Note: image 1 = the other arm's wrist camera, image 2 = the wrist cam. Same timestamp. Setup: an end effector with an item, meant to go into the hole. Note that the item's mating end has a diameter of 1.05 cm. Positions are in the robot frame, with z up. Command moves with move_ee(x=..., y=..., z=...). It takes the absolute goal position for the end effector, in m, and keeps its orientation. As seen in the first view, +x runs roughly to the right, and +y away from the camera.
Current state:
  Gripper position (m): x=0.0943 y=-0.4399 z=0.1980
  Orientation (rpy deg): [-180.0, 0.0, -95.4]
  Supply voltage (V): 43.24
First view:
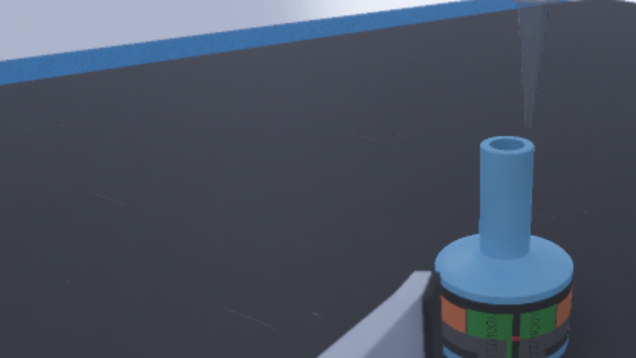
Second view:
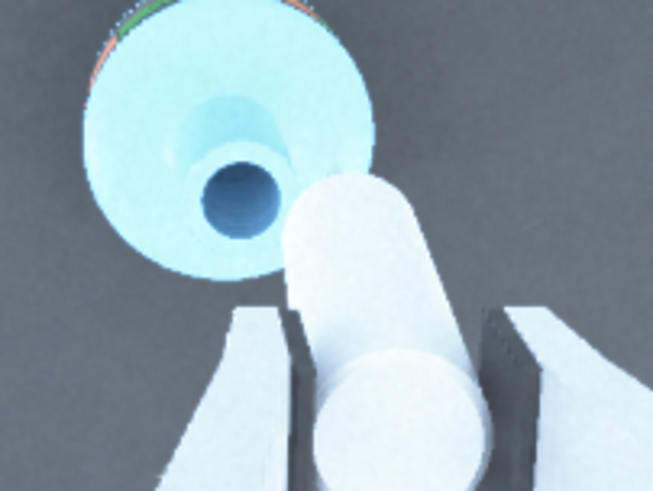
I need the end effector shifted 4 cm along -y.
move_ee(x=0.0943, y=-0.4799, z=0.1980)
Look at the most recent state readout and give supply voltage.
43.24 V
